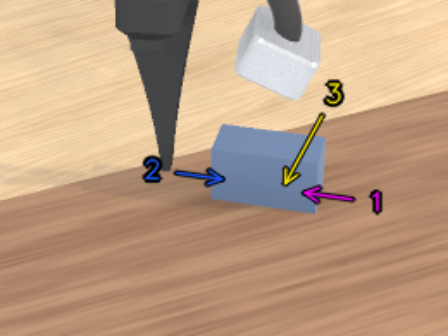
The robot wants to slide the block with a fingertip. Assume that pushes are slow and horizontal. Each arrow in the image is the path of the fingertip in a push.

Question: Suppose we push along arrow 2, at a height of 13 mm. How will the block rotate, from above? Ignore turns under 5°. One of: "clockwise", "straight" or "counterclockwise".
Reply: counterclockwise

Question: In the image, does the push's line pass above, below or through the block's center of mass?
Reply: Below it

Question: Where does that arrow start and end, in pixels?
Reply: From (176, 172) to (221, 179)
